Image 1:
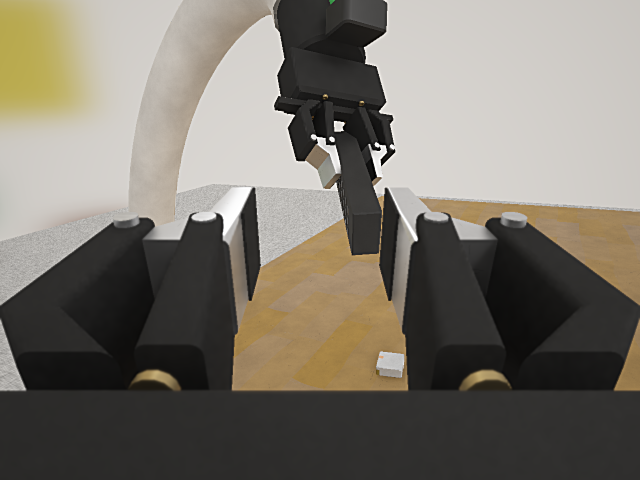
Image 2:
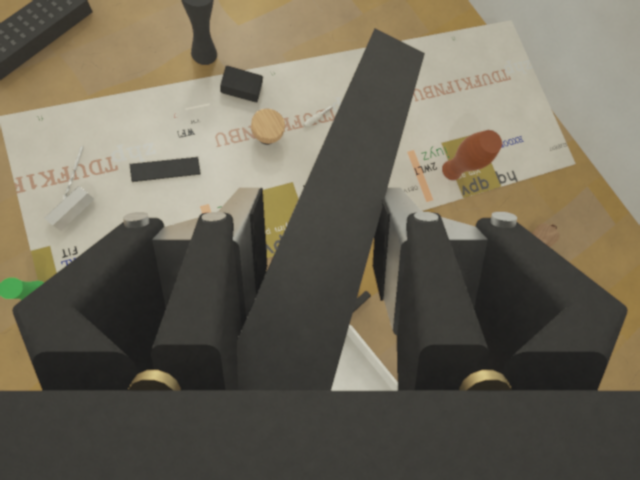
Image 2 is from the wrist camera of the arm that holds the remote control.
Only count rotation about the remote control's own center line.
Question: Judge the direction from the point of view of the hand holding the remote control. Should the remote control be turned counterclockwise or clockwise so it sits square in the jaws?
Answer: counterclockwise
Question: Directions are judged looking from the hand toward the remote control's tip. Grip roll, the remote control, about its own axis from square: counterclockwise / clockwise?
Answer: clockwise
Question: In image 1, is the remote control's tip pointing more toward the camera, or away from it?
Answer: toward
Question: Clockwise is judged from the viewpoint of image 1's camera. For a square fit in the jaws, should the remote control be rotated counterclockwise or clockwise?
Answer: clockwise
